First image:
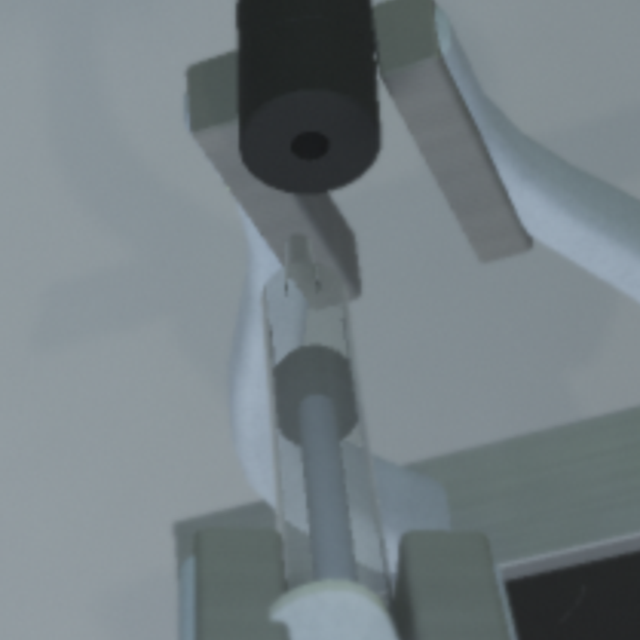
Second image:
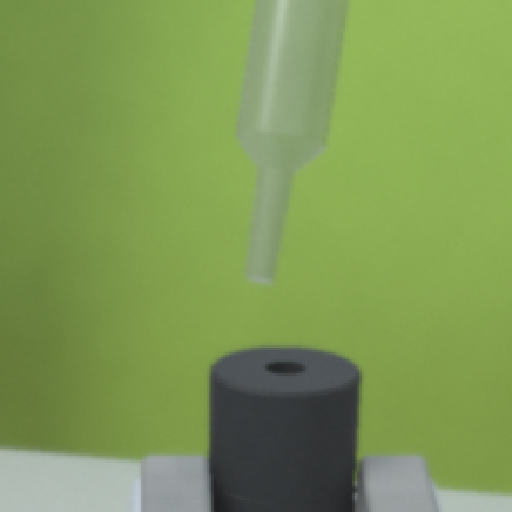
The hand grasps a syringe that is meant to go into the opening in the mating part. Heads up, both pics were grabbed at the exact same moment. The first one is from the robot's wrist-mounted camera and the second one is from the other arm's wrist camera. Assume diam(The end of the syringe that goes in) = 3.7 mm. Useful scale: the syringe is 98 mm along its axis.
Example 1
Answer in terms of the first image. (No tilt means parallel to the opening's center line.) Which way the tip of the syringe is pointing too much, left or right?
It points too much to the left.
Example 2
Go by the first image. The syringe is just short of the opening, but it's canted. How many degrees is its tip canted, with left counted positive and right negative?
+1.9°
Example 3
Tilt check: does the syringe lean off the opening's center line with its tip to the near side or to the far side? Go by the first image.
far side
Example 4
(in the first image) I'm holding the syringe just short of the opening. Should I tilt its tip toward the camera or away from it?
Toward the camera.
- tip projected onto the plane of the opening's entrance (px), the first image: [295, 177]
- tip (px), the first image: [297, 246]
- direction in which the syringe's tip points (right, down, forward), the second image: [-0.15, 0.99, 0.04]
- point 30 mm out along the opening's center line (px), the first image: [319, 348]
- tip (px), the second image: [259, 280]
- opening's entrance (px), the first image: [310, 146]
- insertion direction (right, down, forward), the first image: [0.02, -0.81, 0.59]
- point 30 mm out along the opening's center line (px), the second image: [295, 78]
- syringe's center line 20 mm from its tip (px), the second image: [290, 82]
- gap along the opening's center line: 11 mm
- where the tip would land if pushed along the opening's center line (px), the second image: [256, 380]
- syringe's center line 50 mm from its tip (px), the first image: [323, 472]
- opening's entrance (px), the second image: [285, 368]
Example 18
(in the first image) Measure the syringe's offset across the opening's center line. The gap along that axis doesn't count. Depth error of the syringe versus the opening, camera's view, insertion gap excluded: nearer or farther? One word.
farther
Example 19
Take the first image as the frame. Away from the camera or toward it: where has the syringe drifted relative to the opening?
Away from it
